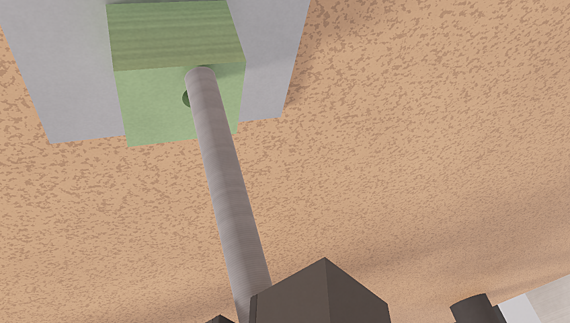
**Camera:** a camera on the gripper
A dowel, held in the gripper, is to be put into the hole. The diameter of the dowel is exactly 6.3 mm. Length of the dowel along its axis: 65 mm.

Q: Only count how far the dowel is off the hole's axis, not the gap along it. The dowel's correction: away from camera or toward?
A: Away from the camera.

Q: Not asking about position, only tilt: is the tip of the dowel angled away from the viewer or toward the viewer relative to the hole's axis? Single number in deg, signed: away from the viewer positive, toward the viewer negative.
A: 0

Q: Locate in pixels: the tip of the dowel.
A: [199, 77]

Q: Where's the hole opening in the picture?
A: [200, 96]

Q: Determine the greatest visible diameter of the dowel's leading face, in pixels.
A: 31 px

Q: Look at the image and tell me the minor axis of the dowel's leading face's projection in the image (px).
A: 21 px

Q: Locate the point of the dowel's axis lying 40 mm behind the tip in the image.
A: [244, 257]

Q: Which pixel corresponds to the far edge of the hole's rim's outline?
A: [203, 108]

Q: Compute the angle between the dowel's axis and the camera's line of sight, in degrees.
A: 47°

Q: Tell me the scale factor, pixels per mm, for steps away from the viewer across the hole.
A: 3.0

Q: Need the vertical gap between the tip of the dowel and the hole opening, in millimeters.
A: 1.4 mm

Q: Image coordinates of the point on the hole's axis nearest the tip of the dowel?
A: [201, 101]
